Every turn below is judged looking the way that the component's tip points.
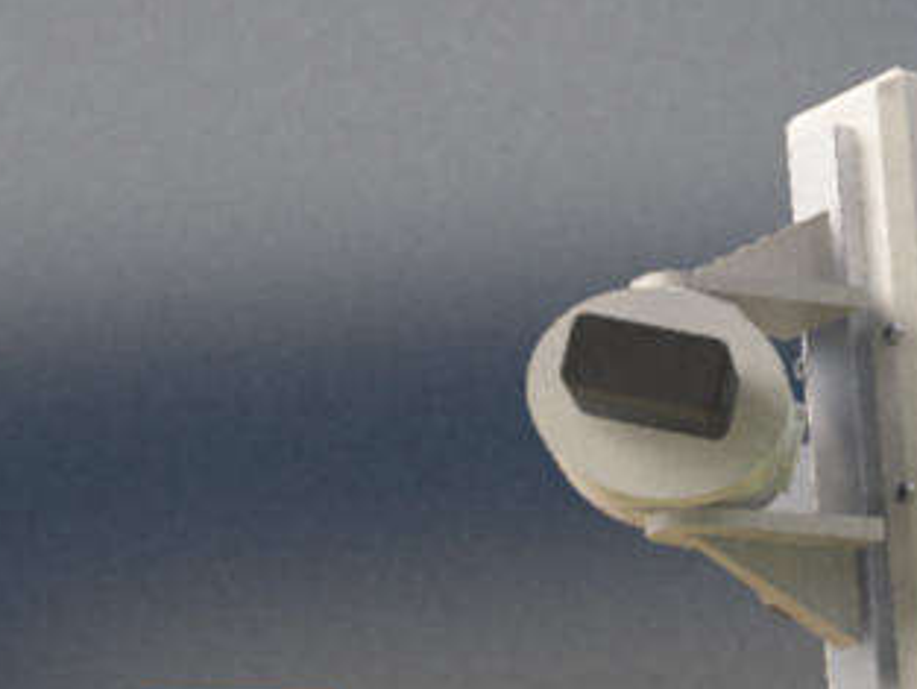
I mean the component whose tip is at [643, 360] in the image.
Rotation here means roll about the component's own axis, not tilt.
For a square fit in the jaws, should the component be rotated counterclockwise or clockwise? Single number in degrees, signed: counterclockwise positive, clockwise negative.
-17

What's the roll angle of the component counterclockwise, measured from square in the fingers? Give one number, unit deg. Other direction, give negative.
17
